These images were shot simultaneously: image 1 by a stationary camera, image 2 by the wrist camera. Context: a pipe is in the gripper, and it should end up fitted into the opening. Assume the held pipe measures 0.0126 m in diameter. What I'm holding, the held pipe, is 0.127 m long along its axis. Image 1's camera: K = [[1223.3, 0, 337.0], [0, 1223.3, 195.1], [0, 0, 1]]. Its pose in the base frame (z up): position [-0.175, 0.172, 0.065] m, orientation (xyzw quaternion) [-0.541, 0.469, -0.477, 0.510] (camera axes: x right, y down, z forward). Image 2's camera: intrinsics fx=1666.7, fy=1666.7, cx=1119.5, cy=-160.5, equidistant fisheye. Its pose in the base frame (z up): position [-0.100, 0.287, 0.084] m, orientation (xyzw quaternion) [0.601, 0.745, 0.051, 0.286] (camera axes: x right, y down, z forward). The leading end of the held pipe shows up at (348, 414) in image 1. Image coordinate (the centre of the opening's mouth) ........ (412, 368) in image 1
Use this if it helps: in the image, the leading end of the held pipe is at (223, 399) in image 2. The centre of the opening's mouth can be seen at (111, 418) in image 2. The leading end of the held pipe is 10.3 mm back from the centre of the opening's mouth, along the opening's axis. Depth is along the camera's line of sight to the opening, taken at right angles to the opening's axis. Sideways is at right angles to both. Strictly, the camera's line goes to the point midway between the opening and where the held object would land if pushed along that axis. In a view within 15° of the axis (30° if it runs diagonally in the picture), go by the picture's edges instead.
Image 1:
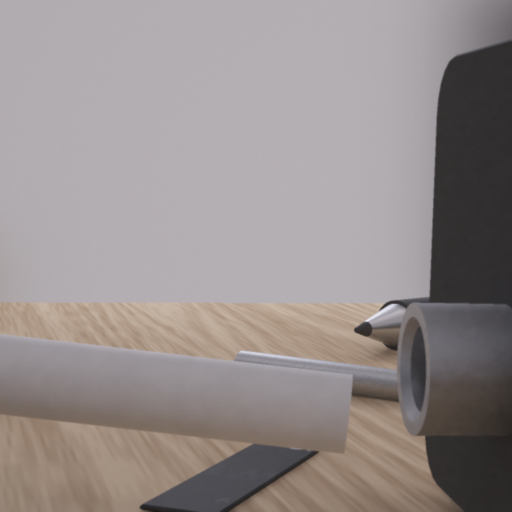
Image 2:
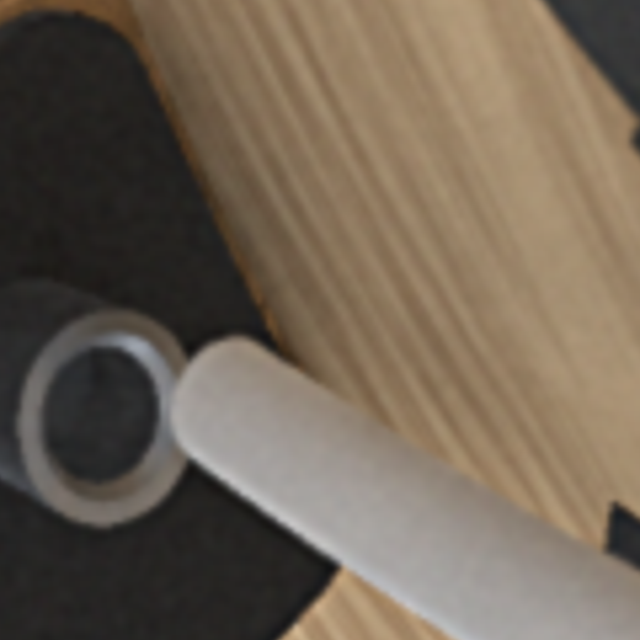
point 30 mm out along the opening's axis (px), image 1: (227, 367)
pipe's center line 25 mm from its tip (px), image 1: (193, 396)
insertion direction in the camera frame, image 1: [0.98, 0.03, 0.19]
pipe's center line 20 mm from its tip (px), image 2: (362, 493)
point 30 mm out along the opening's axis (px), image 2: (301, 504)
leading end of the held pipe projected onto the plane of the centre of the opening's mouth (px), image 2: (163, 375)
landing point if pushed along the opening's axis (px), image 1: (410, 414)
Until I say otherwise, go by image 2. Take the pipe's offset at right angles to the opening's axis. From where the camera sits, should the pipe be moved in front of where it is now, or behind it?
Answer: in front
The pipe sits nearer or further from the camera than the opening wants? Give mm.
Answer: Further, 4 mm.
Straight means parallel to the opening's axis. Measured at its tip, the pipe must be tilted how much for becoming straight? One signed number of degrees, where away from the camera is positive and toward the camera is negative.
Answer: +6.7°
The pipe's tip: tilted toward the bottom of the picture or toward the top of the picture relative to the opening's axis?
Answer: up
